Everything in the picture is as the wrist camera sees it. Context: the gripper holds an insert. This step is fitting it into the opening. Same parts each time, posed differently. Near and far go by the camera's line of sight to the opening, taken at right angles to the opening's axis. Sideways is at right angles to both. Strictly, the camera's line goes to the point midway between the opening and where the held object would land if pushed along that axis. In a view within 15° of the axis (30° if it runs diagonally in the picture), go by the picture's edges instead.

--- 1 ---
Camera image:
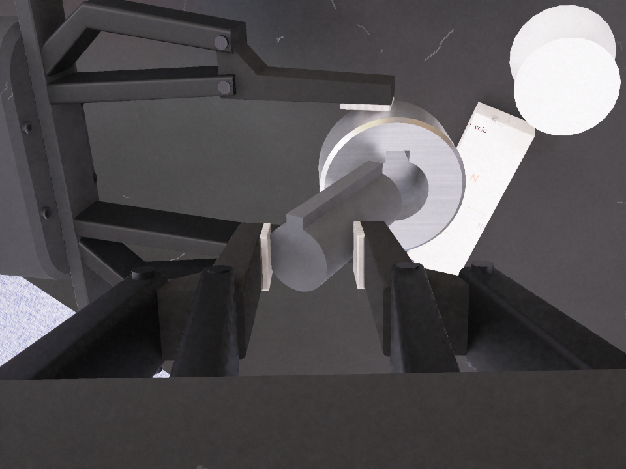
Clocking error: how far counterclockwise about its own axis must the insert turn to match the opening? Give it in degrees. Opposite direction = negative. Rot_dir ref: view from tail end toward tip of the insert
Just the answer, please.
0.0

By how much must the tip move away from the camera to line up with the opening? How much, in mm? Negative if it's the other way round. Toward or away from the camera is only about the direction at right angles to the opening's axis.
3.3

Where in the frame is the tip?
[374, 199]

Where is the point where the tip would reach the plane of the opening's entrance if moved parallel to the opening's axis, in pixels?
[371, 188]

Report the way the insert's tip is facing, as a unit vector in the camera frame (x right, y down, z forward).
[0.52, -0.38, 0.77]

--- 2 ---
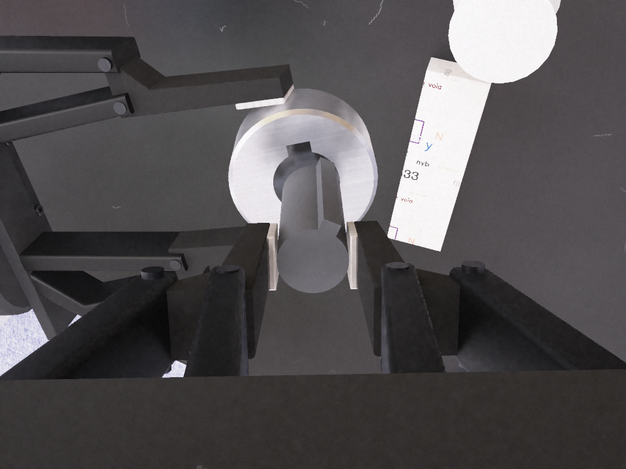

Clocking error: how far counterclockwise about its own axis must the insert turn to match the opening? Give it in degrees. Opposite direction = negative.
34.9

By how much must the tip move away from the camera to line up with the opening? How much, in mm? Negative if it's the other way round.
-3.6

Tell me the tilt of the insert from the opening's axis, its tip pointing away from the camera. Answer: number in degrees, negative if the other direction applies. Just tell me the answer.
3.1

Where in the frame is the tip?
[311, 193]

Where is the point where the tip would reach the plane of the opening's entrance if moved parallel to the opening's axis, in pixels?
[311, 192]

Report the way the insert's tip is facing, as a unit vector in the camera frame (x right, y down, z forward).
[-0.01, -0.44, 0.90]

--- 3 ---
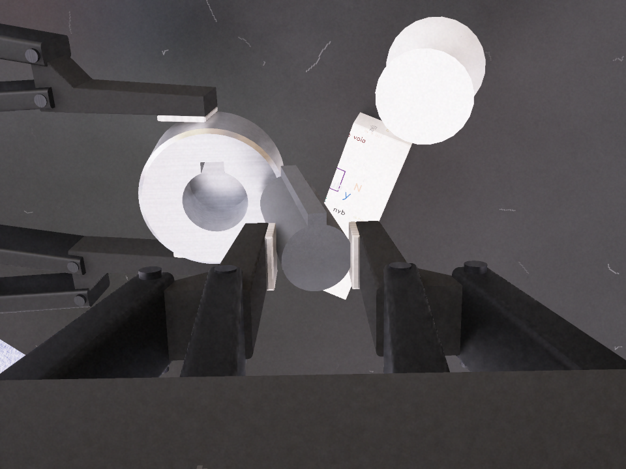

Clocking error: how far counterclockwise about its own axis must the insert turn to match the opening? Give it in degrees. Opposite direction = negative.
1.0

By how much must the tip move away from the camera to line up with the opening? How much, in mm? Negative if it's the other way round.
4.0

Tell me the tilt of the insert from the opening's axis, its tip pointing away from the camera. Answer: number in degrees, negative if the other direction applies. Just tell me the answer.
4.8

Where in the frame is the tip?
[289, 202]

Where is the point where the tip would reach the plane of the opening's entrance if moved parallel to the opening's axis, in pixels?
[288, 197]

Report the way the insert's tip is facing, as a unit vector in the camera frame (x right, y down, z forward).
[-0.19, -0.36, 0.91]

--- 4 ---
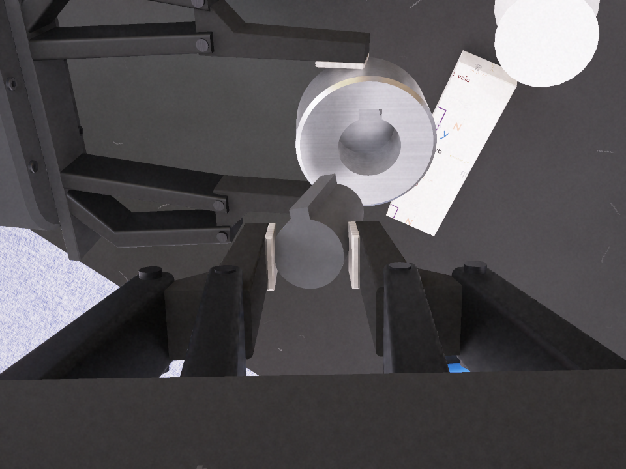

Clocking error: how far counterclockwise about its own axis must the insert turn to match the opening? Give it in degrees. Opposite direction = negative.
-11.8

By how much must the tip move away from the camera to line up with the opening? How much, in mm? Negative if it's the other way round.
-12.5

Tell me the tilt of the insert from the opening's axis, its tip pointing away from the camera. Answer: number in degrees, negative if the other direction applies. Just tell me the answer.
17.0

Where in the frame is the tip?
[334, 211]

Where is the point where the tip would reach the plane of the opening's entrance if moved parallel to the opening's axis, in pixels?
[332, 184]

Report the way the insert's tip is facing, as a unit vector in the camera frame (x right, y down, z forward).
[0.18, -0.27, 0.94]

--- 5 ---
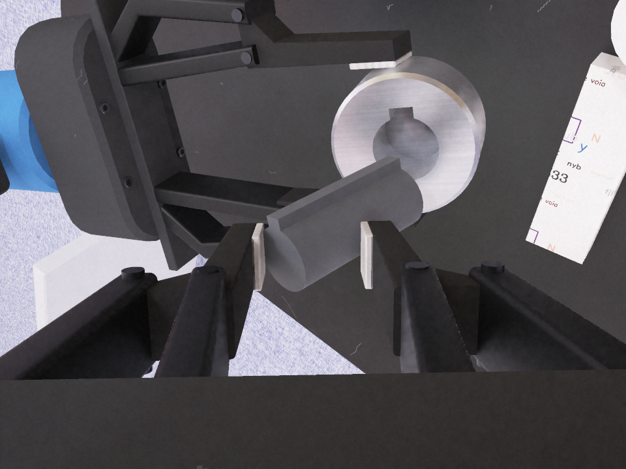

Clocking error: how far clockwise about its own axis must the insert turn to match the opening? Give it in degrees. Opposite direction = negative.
1.8

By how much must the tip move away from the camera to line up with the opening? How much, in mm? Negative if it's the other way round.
-7.5

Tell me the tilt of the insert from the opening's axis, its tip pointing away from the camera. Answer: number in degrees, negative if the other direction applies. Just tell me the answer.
-16.6

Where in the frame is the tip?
[399, 195]

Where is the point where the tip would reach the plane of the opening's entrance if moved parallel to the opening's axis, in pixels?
[409, 174]

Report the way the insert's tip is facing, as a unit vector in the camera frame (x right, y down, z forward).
[0.74, -0.40, 0.54]

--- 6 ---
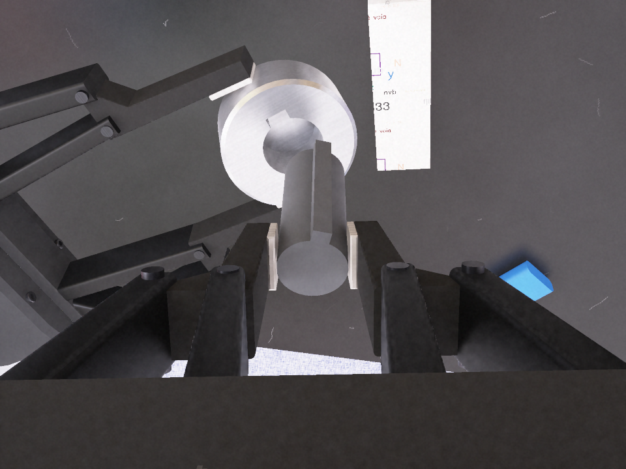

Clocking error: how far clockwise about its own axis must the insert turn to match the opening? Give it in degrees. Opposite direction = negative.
-37.6

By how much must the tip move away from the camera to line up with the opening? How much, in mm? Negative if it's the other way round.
0.1

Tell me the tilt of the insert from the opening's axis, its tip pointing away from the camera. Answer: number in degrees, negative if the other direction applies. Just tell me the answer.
-1.6

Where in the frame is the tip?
[314, 174]

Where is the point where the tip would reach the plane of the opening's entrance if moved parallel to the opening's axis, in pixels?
[302, 143]

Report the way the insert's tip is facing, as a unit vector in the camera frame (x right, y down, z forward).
[0.02, -0.61, 0.80]

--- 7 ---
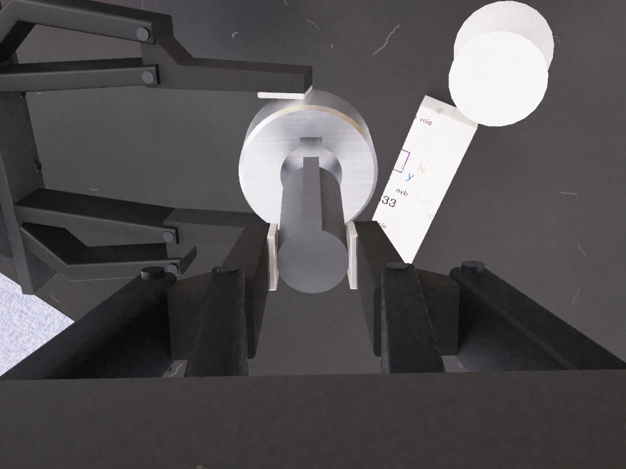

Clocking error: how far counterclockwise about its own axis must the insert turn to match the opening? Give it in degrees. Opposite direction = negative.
0.0

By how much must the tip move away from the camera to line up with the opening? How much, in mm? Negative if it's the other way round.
0.0

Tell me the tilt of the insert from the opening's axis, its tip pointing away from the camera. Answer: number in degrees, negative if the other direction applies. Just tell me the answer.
0.0

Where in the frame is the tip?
[311, 193]

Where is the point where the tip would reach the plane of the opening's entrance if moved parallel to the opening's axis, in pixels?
[311, 175]

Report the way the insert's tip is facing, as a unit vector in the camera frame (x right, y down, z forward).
[-0.01, -0.44, 0.90]

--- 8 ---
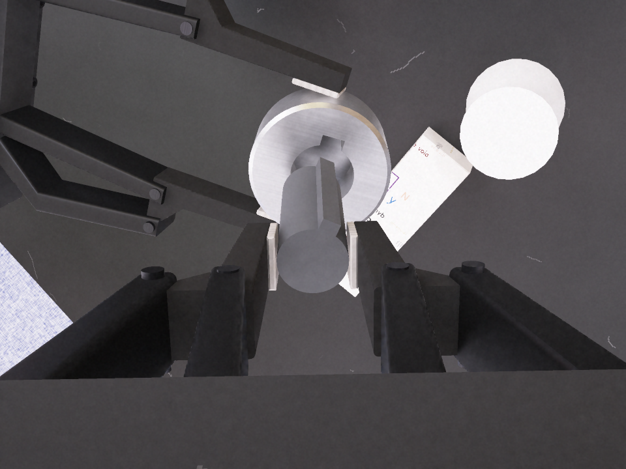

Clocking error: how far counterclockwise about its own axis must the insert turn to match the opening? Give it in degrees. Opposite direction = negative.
7.3

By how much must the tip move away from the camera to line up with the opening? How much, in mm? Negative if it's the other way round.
-2.1

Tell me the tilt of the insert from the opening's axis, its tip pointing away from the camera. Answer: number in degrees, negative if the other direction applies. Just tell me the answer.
0.1

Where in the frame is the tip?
[311, 193]

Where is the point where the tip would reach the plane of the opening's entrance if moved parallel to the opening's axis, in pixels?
[312, 180]

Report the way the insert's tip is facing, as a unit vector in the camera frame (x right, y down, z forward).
[-0.01, -0.44, 0.90]
